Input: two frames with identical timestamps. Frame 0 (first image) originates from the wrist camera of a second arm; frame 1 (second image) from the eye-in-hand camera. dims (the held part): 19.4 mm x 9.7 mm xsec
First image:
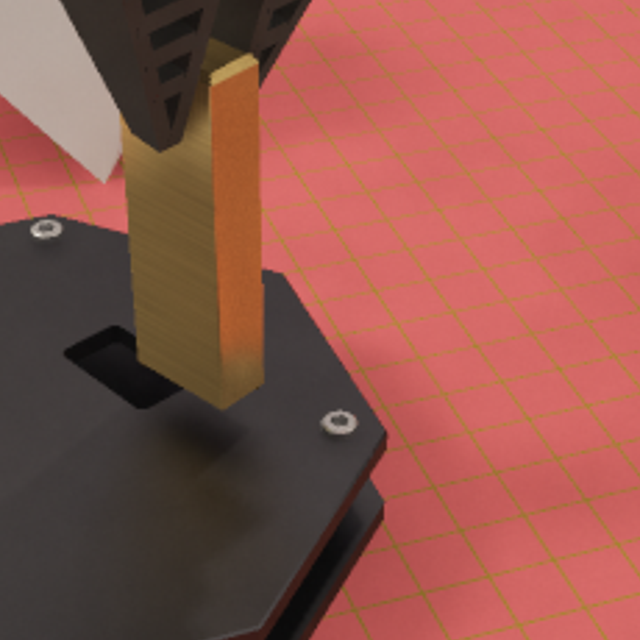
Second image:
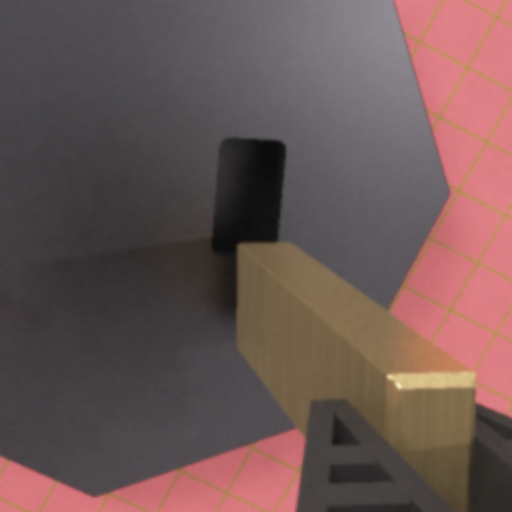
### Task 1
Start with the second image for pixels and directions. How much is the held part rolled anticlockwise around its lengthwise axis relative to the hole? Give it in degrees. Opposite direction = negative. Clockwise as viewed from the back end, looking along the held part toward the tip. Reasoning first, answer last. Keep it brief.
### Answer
Across its tip, its midline runs from (239, 295) to (285, 293)
Matched to the hole, that would run from (239, 293) to (285, 295)
So it's rolled about 4° anticlockwise
So: 4

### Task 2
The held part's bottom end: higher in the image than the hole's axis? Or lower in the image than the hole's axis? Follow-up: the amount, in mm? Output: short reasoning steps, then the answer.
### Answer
Tip at (262, 294), hole at (248, 198)
Gap along the axis ≈ 5.8 mm
Pushed straight in, it lands at (252, 284)
Its miss has a component of 86.5 px toward the bottom of the picture
Scale that way ≈ 5.27 px/mm
Offset = 86.5 / 5.27 = 16.4 mm
So: lower, 16.4 mm
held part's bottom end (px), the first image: (200, 376)
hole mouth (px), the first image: (128, 366)
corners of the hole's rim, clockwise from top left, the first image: (58, 352), (116, 322), (199, 380), (141, 412)
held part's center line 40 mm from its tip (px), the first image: (190, 159)
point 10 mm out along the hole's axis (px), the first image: (124, 317)
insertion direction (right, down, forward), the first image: [0.00, 0.75, 0.66]
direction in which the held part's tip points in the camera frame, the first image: [0.00, 0.75, 0.66]
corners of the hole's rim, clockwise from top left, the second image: (220, 137), (287, 140), (276, 258), (210, 255)
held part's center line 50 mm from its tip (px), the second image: (396, 427)
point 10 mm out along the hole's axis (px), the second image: (265, 209)
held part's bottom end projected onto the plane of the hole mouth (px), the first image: (202, 405)
